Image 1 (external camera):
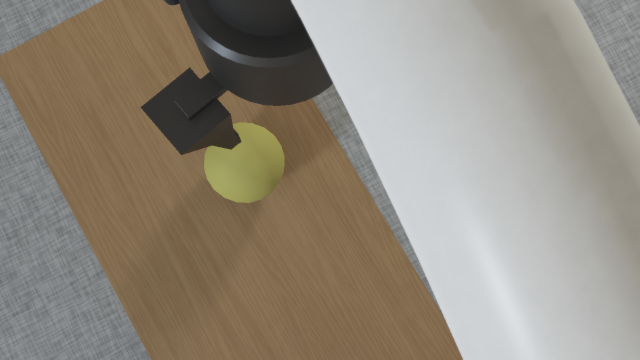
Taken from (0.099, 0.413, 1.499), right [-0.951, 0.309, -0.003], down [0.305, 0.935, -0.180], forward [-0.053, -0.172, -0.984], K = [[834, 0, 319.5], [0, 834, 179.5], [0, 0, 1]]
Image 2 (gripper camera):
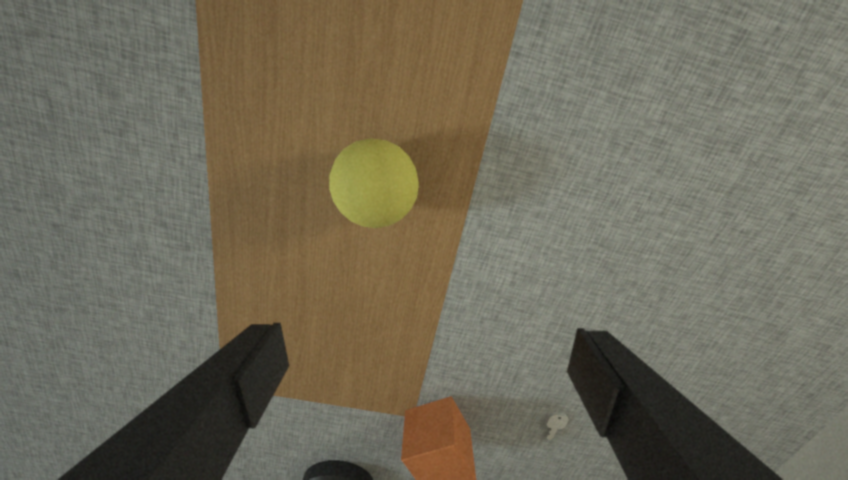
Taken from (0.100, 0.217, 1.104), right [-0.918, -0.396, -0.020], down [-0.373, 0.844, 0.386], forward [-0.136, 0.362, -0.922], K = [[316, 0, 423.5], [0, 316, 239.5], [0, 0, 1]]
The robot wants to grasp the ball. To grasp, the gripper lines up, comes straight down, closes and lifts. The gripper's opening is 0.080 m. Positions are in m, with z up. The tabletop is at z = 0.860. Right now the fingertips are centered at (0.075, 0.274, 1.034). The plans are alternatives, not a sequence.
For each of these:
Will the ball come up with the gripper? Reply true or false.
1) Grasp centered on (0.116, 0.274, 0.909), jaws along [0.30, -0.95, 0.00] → false
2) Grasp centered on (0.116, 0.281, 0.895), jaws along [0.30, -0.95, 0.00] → true
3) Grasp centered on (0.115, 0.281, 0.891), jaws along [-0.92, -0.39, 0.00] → true
